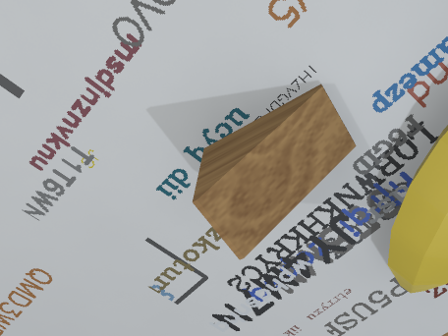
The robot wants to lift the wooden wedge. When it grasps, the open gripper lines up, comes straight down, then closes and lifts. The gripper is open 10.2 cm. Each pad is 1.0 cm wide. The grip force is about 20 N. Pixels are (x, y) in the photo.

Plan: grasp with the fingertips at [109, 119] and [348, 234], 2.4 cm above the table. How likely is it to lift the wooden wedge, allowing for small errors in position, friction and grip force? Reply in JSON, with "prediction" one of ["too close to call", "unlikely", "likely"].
{"prediction": "too close to call"}
